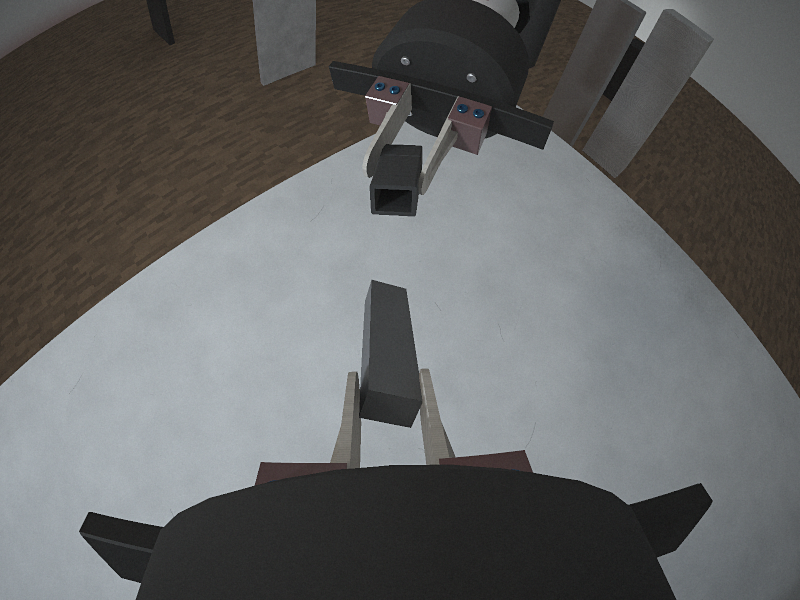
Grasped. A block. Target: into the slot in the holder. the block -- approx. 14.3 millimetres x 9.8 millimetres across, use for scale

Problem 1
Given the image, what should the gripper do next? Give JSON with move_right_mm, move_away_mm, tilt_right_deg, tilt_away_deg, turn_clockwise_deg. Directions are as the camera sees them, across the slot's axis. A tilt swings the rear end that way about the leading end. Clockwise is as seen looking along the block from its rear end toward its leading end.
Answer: {"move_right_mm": -4.5, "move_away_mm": -25.0, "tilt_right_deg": -5, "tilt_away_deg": 21, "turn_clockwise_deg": -17}
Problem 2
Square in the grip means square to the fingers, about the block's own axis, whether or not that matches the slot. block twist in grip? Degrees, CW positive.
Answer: +19°
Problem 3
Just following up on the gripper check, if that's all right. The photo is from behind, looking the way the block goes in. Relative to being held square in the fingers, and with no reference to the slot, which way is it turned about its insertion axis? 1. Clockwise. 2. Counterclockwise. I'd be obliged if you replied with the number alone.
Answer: 1
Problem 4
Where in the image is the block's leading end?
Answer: x=385, y=294
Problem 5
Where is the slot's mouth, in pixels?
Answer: x=393, y=200
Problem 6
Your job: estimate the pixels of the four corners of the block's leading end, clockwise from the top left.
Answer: x=371, y=279, x=406, y=288, x=398, y=309, x=364, y=301
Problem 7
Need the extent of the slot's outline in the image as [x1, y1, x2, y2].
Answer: [374, 188, 411, 212]
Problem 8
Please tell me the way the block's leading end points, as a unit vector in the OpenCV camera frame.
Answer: [-0.05, -0.44, 0.90]
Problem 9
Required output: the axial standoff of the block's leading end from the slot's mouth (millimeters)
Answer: 29.8 mm
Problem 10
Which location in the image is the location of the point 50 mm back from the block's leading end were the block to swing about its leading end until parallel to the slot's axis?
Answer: x=365, y=404
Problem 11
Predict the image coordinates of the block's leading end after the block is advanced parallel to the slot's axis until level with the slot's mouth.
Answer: x=394, y=248
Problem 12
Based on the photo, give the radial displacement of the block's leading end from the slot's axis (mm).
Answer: 25.4 mm
